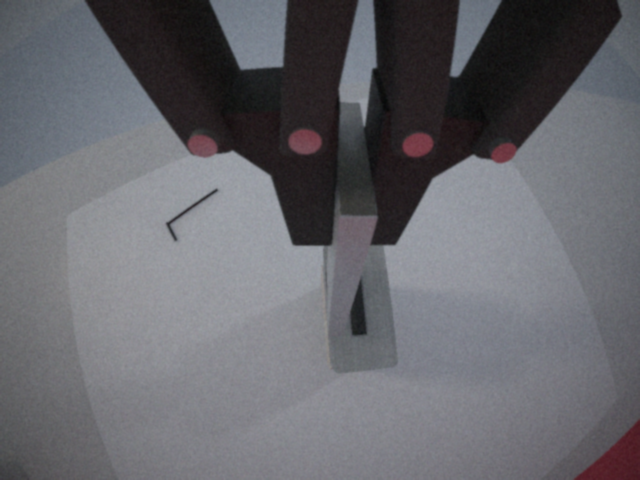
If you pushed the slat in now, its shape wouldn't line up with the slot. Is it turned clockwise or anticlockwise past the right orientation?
It's turned clockwise past it.
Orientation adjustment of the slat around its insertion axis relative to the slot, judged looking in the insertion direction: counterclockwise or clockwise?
counterclockwise
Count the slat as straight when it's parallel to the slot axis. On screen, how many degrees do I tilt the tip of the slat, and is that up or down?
10°, up
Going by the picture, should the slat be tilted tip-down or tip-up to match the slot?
tip-up
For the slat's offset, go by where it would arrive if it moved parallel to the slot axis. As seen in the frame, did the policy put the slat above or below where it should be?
Below
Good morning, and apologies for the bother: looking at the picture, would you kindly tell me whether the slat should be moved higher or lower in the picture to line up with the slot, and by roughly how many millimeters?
Higher, by 1.0 mm
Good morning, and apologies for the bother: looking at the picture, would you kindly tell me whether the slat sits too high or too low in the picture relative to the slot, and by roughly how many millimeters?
Too low, by 1.0 mm
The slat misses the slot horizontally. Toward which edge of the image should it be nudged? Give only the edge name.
right
